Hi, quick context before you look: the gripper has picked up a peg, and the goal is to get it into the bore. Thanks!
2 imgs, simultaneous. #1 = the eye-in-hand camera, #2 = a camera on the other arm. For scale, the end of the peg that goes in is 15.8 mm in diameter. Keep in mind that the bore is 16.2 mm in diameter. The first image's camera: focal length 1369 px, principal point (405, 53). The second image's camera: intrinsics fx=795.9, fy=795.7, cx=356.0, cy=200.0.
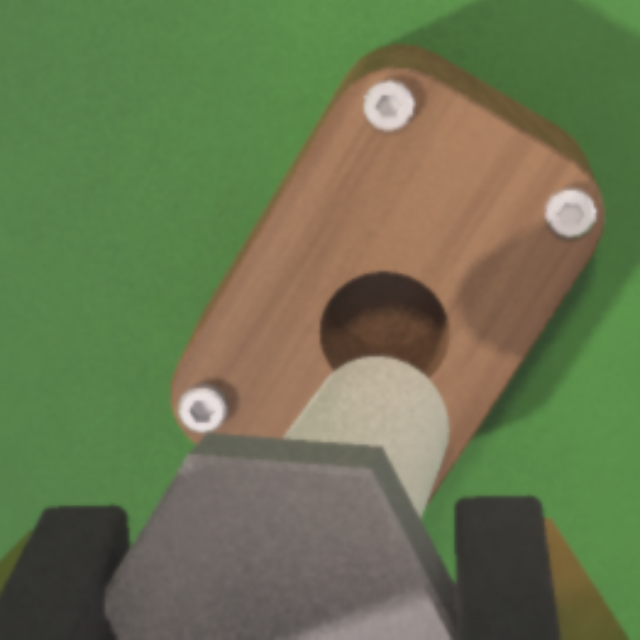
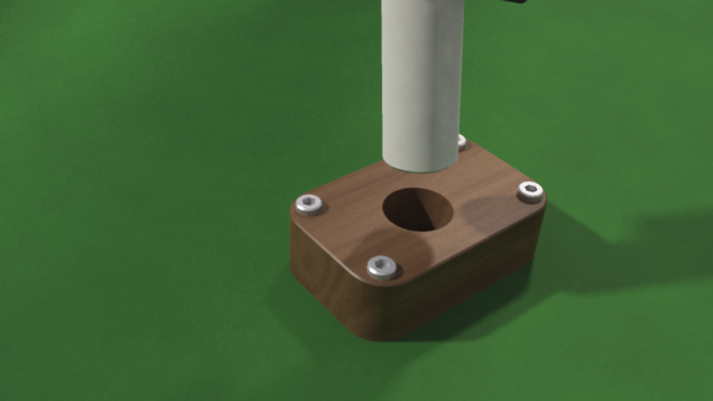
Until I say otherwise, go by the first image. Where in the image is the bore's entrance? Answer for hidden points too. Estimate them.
(384, 333)
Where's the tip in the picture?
(380, 423)
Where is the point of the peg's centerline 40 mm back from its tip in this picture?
(301, 571)
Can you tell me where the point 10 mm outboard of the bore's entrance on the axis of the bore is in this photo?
(381, 366)
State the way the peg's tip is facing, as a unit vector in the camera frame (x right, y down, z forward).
[0.15, -0.04, 0.99]
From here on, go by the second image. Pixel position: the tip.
(420, 159)
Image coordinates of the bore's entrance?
(417, 208)
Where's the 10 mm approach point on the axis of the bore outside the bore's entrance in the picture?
(422, 173)
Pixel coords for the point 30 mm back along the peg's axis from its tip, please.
(422, 18)
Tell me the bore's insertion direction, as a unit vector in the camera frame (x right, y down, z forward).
[-0.05, 0.79, 0.61]
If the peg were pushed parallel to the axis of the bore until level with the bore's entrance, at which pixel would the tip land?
(413, 219)
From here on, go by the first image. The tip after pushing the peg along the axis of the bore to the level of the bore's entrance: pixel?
(386, 365)
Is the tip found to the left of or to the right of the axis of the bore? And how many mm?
Right, 0.6 mm
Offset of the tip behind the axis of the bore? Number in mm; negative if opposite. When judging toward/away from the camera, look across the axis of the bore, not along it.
+4.1
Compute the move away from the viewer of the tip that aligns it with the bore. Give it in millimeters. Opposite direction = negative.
-4.1
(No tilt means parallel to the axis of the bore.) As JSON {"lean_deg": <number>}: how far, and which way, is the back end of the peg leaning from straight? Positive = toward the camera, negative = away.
{"lean_deg": 7}
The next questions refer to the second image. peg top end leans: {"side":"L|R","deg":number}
{"side":"L","deg":5}
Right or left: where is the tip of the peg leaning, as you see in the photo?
right
